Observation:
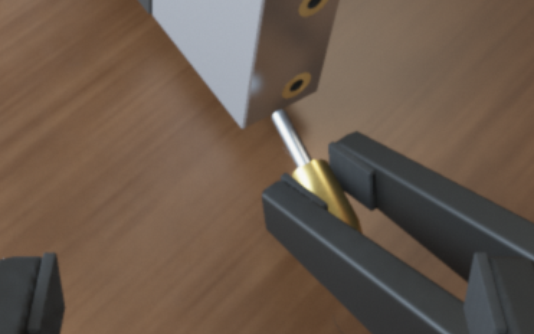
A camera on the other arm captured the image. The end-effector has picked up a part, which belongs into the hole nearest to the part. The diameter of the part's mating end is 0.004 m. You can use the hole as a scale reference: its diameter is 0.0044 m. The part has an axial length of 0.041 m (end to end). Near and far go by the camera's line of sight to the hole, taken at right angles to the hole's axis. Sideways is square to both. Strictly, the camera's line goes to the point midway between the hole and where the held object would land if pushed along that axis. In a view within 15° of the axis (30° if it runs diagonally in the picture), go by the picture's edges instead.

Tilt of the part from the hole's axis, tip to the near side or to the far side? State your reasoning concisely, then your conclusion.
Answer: If it were straight, the part would be seen about 65° from end-on
It's seen about 61° from end-on
Its tail end leans 65 - 61 = 4° to the near side, so its tip points to the far side
=> far side

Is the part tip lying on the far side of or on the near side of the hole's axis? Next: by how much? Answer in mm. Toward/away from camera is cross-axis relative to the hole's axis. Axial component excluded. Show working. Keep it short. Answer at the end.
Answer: Tip at (278, 113), hole at (296, 85)
Gap along the axis ≈ 4.8 mm
Pushed straight in, it lands at (267, 99)
Its miss has a component of 7.8 px to the near side
Scale that way ≈ 1.73 px/mm
Offset = 7.8 / 1.73 = 4.5 mm
=> 4.5 mm to the near side

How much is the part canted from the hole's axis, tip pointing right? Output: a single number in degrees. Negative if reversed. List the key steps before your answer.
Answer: Tip at (278, 113)
20 mm back along its center line: (313, 179)
If it were straight, that would be at (326, 172)
The difference has a component of 14.4 px left
At about 4.25 px/mm, that's 14.4 / 4.25 = 3.4 mm
Its tail end leans asin(3.4 / 20) = 10° that way, so its tip points right
=> 10

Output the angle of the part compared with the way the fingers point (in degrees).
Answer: 24

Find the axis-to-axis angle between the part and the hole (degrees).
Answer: 11

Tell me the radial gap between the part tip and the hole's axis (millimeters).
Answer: 9.1
